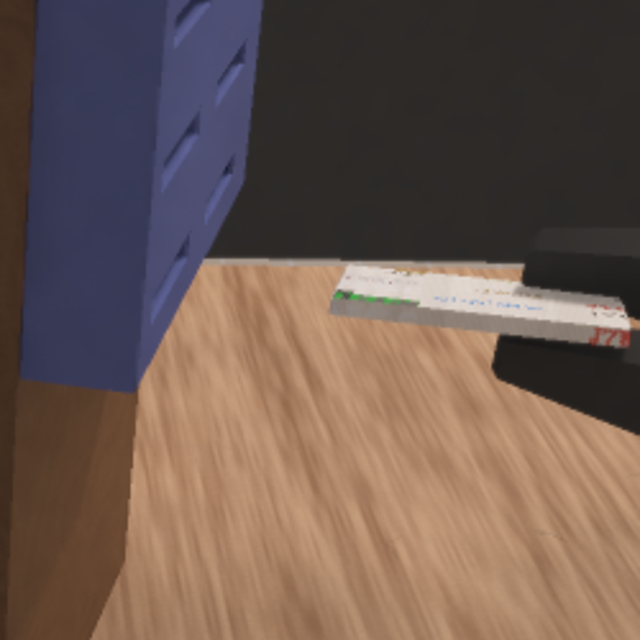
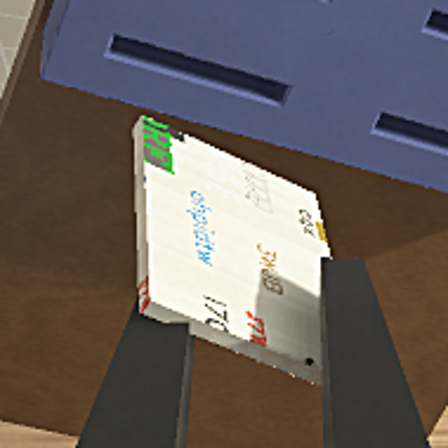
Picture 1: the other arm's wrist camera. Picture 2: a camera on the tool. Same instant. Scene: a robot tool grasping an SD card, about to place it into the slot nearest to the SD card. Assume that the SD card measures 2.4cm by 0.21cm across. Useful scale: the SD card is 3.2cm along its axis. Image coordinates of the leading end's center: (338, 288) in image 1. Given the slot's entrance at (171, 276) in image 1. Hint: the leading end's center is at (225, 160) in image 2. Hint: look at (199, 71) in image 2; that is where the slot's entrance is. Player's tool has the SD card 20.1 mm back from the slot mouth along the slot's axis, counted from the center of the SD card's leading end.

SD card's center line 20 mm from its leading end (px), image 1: (512, 306)
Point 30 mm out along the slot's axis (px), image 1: (421, 303)
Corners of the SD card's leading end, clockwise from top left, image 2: (142, 113), (314, 192), (305, 205), (133, 127)
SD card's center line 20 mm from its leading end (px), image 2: (242, 269)
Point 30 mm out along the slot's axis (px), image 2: (217, 206)
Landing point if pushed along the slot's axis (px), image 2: (213, 75)
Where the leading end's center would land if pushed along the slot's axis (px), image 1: (174, 271)
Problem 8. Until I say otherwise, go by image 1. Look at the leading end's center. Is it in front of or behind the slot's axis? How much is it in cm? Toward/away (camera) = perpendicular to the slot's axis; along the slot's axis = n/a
0.2 cm behind
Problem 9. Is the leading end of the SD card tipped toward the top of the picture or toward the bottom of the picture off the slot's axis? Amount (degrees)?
0 degrees
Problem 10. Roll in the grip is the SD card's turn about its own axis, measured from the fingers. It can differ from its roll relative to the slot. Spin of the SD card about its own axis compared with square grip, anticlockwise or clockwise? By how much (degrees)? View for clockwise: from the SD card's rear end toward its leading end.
31 degrees clockwise
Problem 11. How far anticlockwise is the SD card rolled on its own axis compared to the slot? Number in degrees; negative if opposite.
-10
